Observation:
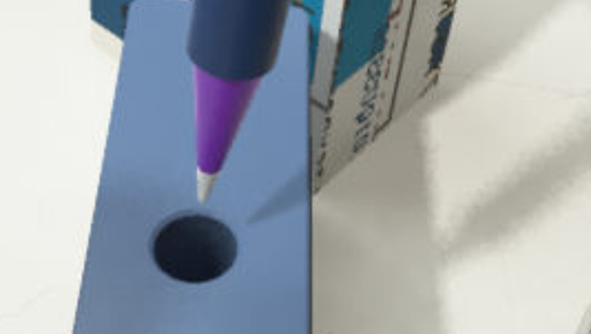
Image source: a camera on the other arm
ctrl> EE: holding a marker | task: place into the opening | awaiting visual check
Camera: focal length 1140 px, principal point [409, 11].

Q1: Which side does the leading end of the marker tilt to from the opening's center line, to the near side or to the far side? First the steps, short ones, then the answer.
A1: If it were straight, the marker would be seen about 39° from end-on
It's seen about 44° from end-on
Its top leans 44 - 39 = 5° to the far side, so its leading end points to the near side
Answer: Near side
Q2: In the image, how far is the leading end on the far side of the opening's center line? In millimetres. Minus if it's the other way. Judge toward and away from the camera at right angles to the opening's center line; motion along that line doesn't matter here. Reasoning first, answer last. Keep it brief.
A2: Leading end at [202, 199], opening at [196, 245]
Gap along the axis ≈ 13.9 mm
Pushed straight in, it lands at [199, 254]
Its miss has a component of 9.1 px to the near side
Scale that way ≈ 5.03 px/mm
Offset = 9.1 / 5.03 = 1.8 mm
Answer: -1.8
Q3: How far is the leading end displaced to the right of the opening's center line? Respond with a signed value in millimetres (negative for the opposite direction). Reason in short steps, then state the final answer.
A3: Leading end at [202, 199], opening at [196, 245]
Gap along the axis ≈ 13.9 mm
Pushed straight in, it lands at [199, 254]
Its miss has a component of 4.1 px right
Scale that way ≈ 6.24 px/mm
Offset = 4.1 / 6.24 = 0.7 mm
Answer: 0.7
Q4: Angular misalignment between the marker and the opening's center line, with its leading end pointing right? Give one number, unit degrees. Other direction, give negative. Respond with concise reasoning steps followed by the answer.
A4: Leading end at [202, 199]
30 mm back along its center line: [232, 51]
If it were straight, that would be at [211, 60]
The difference has a component of 20.5 px right
At about 7.33 px/mm, that's 20.5 / 7.33 = 2.8 mm
Its top leans asin(2.8 / 30) = 5° that way, so its leading end points left
Answer: -5
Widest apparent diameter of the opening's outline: 85 px
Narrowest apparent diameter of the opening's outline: 68 px
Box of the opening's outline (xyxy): [153, 212, 238, 280]
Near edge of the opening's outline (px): [193, 280]
